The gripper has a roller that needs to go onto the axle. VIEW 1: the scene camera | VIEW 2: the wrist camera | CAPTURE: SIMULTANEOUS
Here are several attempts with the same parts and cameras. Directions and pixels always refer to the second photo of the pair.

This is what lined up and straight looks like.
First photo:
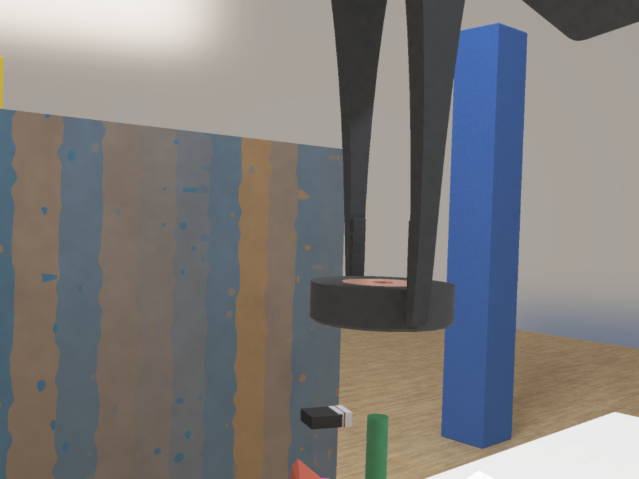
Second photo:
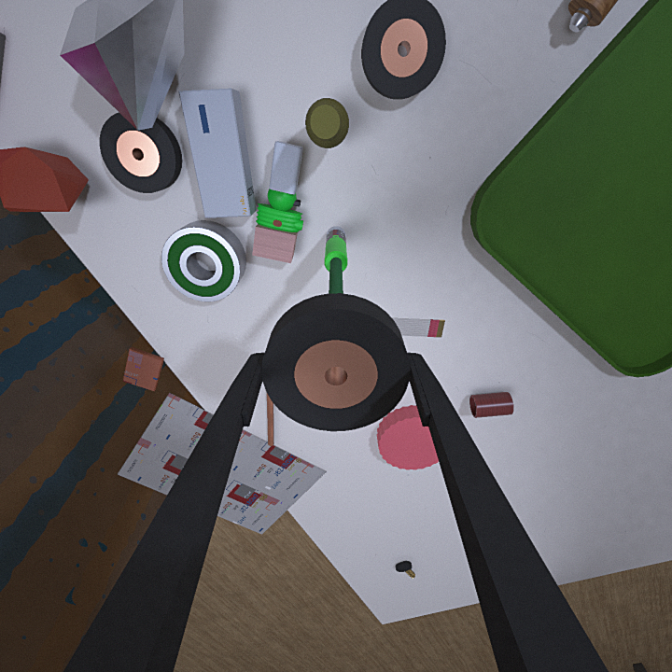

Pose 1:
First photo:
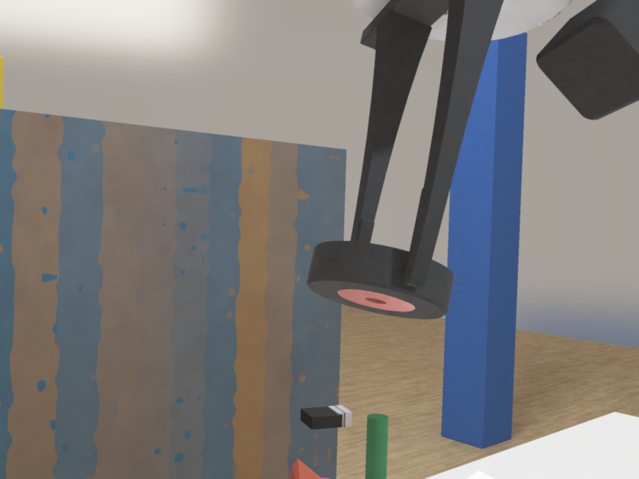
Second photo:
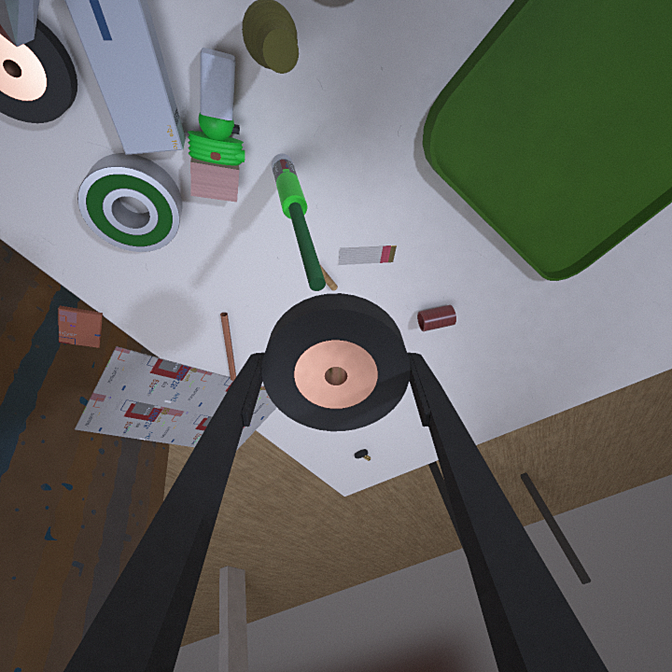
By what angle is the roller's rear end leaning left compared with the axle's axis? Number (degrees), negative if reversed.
8
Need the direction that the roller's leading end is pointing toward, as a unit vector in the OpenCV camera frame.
[0.00, -0.49, 0.87]
